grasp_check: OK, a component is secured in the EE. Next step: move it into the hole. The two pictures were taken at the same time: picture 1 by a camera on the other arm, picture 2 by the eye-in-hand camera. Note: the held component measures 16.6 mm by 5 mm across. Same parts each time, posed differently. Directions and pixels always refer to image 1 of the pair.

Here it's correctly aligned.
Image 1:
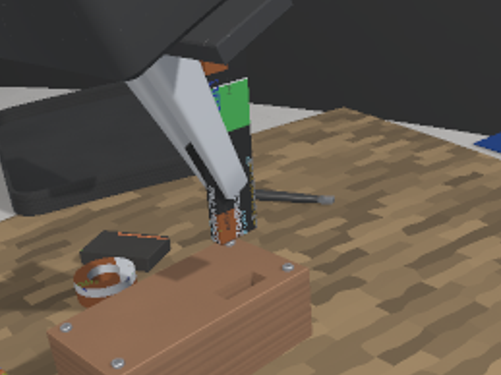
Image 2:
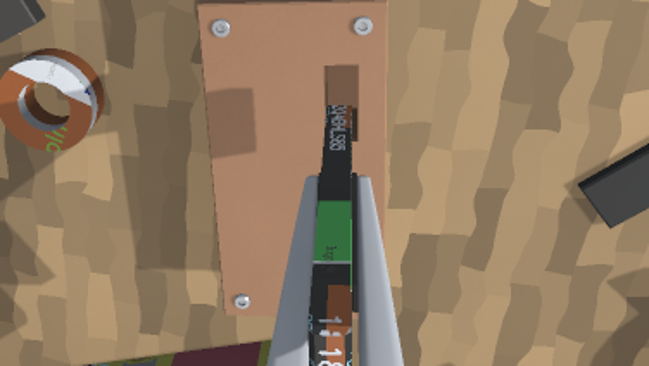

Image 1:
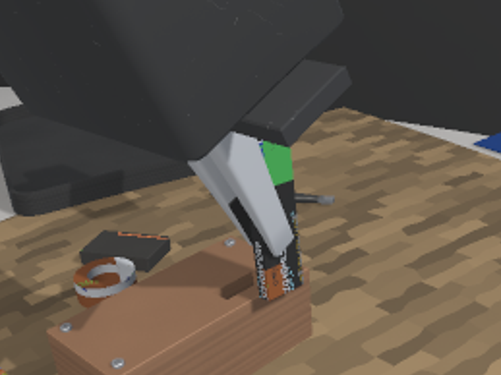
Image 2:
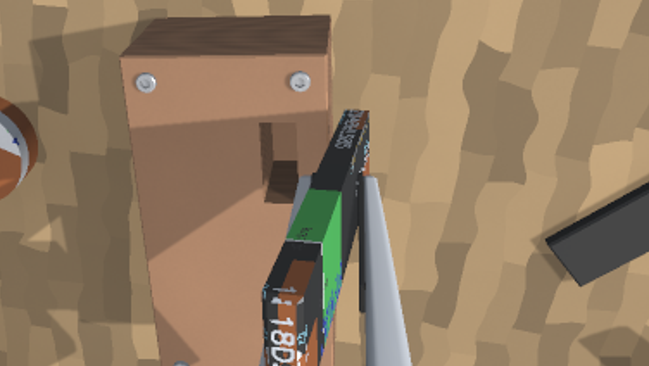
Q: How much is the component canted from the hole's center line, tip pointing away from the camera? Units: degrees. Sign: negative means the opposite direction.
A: -9
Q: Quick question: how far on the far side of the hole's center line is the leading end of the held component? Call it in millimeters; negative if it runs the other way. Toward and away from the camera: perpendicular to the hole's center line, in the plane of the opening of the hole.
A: -9.5
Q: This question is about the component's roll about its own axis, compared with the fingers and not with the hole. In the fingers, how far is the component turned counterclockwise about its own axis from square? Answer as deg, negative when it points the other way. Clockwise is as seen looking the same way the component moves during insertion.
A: 0

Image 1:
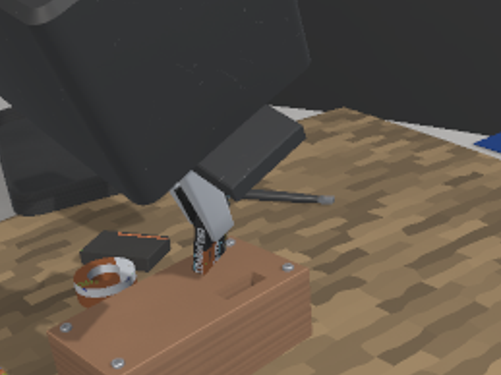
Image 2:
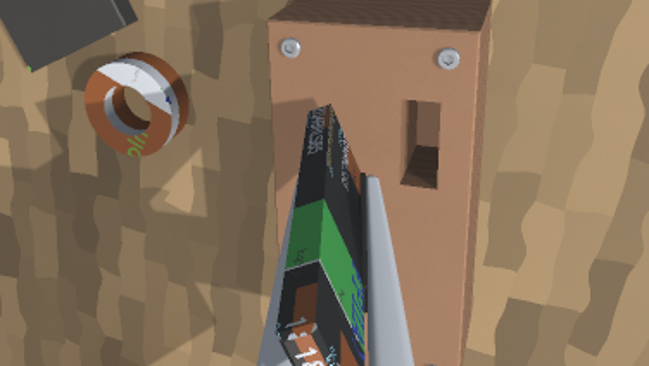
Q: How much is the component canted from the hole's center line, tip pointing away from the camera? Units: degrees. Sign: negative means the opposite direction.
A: 12
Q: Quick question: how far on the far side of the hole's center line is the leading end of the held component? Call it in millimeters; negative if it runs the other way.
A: 13.8
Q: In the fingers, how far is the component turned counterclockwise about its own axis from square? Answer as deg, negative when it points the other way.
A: 21
